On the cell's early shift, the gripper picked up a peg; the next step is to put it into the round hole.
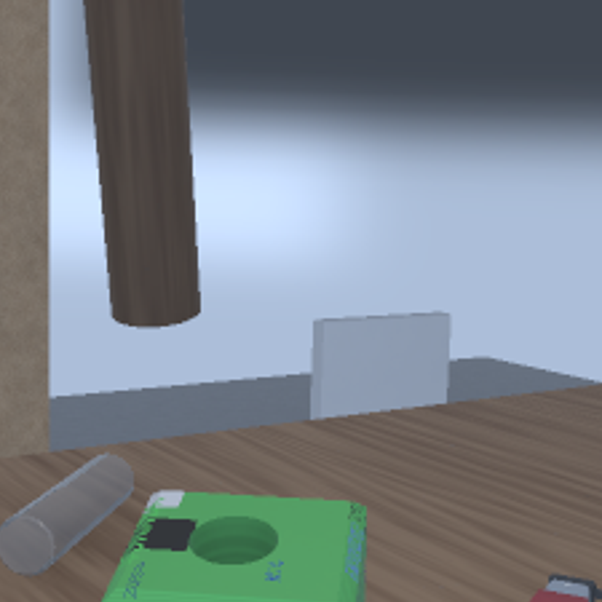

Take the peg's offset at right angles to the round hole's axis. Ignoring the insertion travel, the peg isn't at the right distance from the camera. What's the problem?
It's too far from the camera.

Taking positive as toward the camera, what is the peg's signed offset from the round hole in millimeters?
-5 mm

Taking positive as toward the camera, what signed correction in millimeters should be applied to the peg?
+5 mm

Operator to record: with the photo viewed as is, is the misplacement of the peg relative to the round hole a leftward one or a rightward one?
Leftward

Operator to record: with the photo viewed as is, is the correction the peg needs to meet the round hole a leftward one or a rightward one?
Rightward
